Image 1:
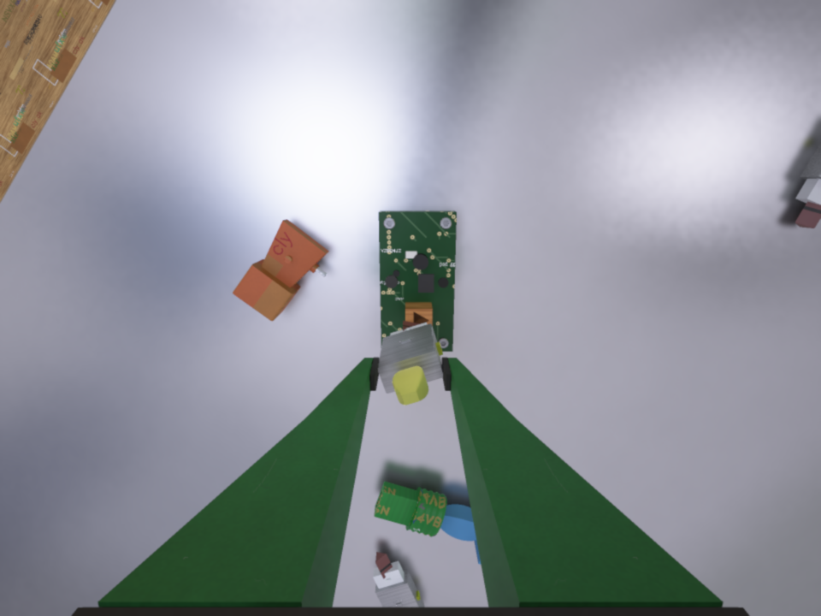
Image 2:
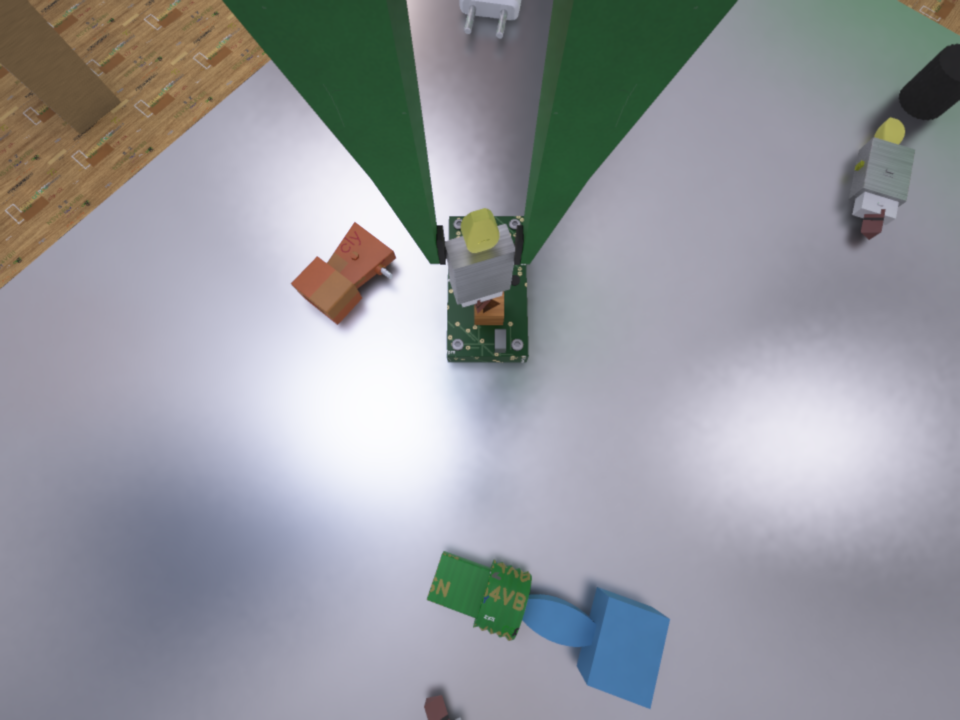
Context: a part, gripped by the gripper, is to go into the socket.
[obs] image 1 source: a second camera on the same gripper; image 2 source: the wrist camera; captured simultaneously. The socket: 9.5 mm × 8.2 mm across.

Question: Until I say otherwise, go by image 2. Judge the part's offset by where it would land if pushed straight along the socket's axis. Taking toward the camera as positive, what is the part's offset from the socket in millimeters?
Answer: 2.0 mm

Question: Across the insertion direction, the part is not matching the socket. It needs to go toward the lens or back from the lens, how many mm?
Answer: Back from the lens, 2.0 mm.

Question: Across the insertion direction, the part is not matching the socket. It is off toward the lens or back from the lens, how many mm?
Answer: Toward the lens, 2.0 mm.

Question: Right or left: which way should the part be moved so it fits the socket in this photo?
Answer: right

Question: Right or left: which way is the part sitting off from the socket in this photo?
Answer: left

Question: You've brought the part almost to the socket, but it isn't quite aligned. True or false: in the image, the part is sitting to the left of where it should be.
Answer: True

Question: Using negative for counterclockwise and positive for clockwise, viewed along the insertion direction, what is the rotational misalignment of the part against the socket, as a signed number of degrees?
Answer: -18°
